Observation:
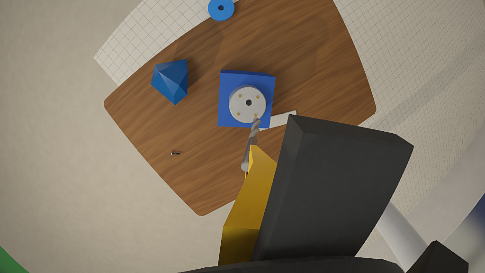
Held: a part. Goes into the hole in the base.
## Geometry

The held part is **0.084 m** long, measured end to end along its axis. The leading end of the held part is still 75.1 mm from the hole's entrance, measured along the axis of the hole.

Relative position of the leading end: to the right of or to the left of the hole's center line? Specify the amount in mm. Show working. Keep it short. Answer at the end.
Leading end at (257, 120), hole at (248, 102)
Gap along the axis ≈ 75.1 mm
Pushed straight in, it lands at (248, 102)
Its miss has a component of 0.5 px to the left
Scale that way ≈ 0.76 px/mm
Offset = 0.5 / 0.76 = 0.7 mm
Answer: 0.7 mm left
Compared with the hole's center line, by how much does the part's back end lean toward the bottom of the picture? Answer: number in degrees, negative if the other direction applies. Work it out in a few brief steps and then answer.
Leading end at (257, 120)
50 mm back along its center line: (252, 143)
If it were straight, that would be at (267, 140)
The difference has a component of 3.1 px toward the bottom of the picture
At about 1.2 px/mm, that's 3.1 / 1.2 = 2.6 mm
Its back end leans asin(2.6 / 50) = 3° that way, so its leading end points toward the top of the picture
Answer: 3
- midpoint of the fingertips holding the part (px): (250, 157)
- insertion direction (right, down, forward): [-0.09, -0.38, 0.92]
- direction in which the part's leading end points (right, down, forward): [0.14, -0.42, 0.89]
